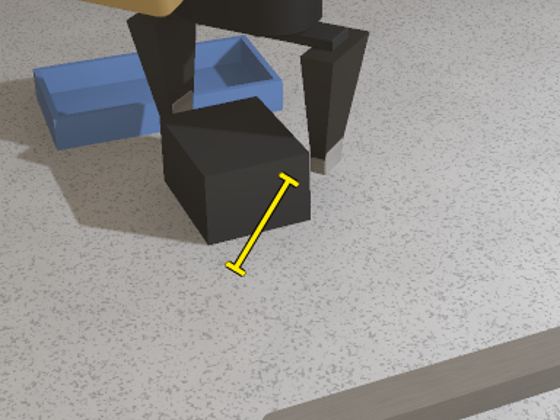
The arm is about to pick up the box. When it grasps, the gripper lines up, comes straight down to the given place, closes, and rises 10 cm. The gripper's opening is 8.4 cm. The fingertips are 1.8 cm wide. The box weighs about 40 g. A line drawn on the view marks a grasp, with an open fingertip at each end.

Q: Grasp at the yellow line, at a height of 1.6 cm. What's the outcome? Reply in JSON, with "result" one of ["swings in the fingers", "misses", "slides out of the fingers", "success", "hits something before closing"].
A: {"result": "hits something before closing"}
